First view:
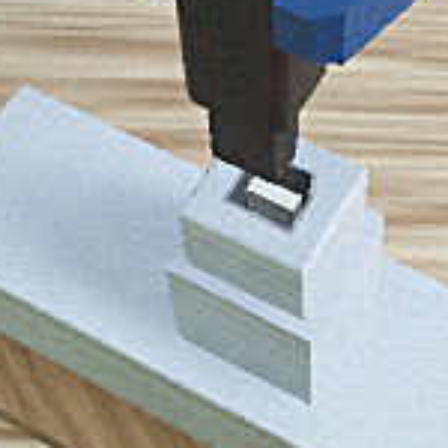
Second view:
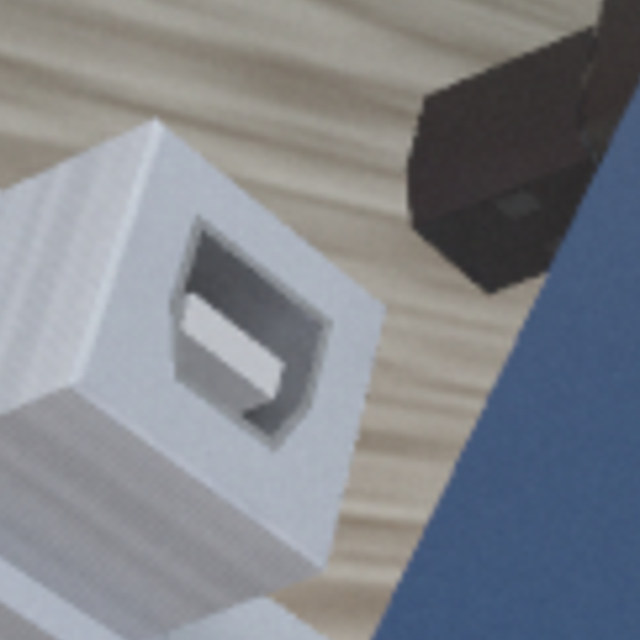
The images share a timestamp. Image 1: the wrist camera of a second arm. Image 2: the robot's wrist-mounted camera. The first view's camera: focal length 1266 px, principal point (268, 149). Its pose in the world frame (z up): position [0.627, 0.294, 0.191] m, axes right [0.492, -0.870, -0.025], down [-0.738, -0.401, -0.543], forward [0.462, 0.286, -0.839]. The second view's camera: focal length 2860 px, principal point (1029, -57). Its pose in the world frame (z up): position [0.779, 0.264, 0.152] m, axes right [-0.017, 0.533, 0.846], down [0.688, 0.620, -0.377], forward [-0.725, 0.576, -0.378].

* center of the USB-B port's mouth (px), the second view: (245, 340)
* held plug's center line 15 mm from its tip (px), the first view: (256, 62)
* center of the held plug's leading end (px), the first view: (260, 148)
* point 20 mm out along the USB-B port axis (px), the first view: (269, 92)
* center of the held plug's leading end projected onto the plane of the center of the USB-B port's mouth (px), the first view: (263, 207)
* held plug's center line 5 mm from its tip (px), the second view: (543, 170)
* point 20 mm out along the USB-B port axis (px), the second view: (572, 199)
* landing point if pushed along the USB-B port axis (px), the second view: (255, 294)
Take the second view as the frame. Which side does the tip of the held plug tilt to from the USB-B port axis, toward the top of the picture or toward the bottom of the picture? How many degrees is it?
2° up
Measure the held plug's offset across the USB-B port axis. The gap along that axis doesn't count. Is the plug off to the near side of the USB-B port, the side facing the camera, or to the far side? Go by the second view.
far
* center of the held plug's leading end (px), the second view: (460, 203)
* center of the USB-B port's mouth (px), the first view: (274, 189)
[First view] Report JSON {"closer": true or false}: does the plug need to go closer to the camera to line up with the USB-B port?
{"closer": false}
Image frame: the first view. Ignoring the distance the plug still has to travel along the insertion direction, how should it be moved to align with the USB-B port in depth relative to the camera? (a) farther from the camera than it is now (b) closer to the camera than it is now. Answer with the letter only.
a
